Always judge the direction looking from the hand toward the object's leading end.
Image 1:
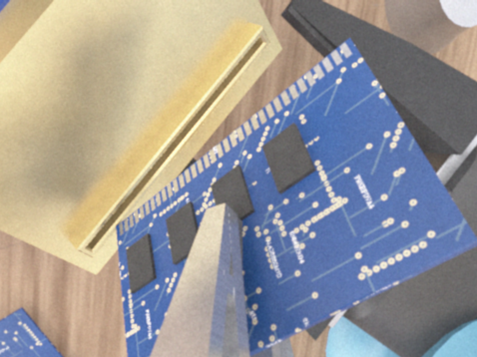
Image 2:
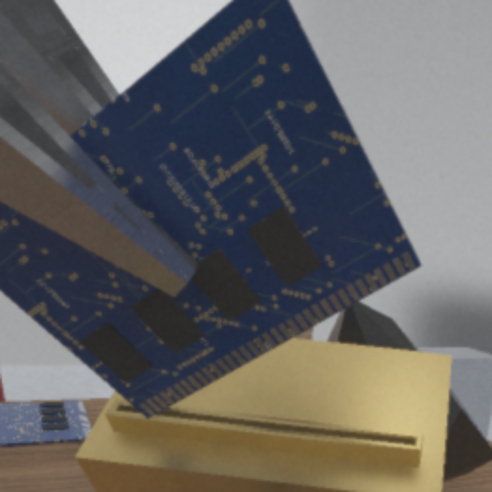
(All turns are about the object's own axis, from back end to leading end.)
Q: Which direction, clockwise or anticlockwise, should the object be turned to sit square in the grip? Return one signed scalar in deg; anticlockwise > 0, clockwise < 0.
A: -10
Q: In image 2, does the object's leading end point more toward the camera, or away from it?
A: away
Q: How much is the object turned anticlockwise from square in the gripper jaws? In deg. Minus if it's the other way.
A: 10
